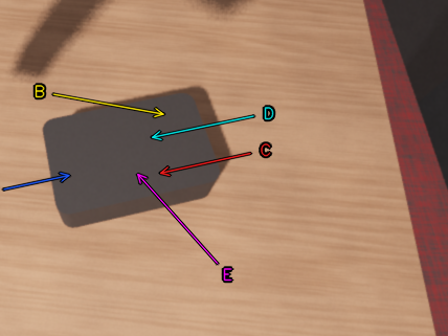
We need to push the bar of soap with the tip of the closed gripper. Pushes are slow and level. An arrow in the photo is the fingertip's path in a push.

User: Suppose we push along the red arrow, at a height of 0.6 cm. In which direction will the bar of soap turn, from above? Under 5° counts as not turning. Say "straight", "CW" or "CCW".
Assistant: CW
